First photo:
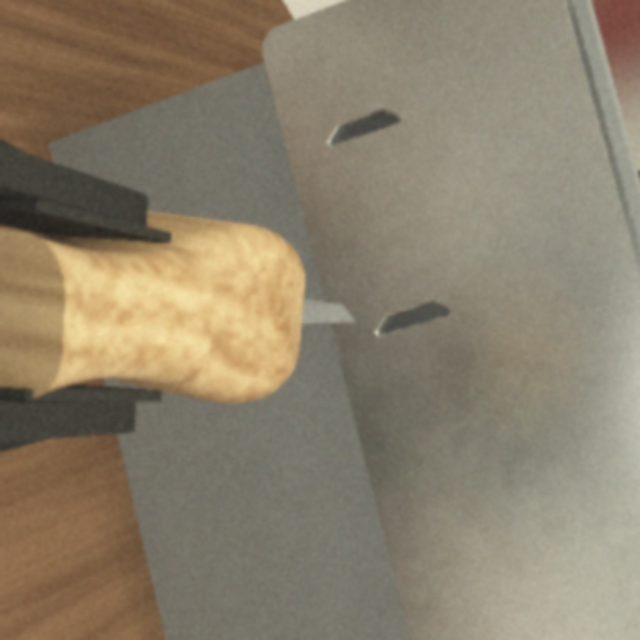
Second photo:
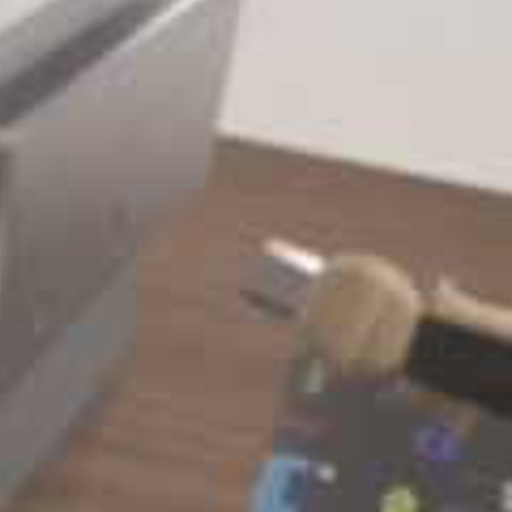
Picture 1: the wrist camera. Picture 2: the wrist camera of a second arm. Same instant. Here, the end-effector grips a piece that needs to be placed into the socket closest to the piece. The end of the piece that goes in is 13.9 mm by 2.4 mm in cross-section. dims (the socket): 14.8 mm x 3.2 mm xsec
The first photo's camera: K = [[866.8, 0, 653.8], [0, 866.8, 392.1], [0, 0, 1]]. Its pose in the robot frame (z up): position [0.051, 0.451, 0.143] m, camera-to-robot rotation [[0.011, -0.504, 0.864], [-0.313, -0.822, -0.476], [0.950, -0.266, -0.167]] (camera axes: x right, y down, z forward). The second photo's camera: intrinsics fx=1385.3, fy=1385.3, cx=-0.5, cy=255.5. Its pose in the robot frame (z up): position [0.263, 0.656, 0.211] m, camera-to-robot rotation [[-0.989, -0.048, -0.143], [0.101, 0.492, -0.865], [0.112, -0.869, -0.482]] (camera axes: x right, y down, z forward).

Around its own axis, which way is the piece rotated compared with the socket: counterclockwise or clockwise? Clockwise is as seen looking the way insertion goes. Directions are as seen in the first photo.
clockwise

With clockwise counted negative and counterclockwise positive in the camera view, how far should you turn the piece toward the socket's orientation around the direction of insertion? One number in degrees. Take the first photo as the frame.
+25°

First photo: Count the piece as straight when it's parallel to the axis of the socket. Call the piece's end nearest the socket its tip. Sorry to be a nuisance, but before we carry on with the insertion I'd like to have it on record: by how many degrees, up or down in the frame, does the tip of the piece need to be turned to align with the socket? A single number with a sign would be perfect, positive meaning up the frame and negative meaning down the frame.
-7°

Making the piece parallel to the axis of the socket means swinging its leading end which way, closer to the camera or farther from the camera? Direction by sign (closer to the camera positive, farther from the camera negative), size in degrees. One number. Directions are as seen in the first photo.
-7

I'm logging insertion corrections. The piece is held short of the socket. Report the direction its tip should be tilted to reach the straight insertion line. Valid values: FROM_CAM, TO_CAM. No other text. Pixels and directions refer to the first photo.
FROM_CAM

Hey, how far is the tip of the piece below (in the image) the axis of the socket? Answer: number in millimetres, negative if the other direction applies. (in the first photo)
2
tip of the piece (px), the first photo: (318, 308)
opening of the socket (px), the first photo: (411, 316)
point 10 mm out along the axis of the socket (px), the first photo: (385, 311)
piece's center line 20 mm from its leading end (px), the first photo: (212, 307)
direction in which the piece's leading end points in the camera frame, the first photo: [0.32, -0.08, 0.95]
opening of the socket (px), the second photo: (116, 224)
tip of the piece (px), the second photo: (255, 268)
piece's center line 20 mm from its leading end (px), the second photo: (346, 309)
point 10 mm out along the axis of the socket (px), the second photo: (160, 238)
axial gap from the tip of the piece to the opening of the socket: 31 mm
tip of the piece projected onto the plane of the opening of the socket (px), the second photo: (119, 224)
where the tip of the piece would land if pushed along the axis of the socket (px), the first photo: (410, 325)
